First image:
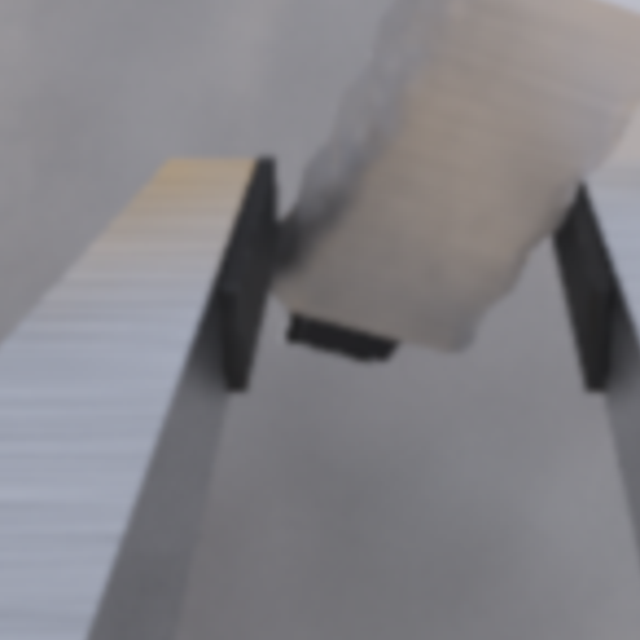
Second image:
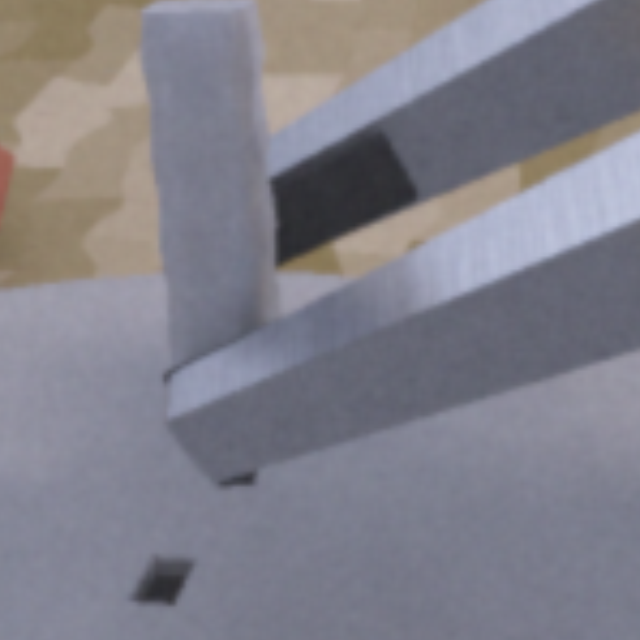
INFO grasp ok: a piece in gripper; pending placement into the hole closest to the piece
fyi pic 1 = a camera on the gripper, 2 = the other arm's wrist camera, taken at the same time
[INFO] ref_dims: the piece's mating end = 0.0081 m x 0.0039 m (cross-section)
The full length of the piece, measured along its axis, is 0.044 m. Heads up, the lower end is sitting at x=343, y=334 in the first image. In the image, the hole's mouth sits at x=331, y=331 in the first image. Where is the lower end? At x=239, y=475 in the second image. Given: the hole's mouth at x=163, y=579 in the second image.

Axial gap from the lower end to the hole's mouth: 12.1 mm

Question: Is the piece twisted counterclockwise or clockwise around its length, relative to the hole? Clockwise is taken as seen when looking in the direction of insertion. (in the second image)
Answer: Counterclockwise

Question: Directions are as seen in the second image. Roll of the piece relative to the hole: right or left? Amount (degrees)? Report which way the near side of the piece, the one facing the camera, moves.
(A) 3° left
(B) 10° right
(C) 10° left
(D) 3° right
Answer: B
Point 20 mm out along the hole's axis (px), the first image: x=359, y=196
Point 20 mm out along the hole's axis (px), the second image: x=142, y=407
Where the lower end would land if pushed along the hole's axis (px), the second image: x=248, y=577
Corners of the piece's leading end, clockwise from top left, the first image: x=302, y=306, x=385, y=328, x=383, y=362, x=299, y=340
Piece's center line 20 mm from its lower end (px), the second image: x=222, y=274
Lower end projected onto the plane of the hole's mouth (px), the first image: x=326, y=410
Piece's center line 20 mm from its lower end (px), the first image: x=434, y=188

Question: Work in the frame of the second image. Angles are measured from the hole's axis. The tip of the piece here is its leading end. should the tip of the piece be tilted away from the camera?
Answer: yes
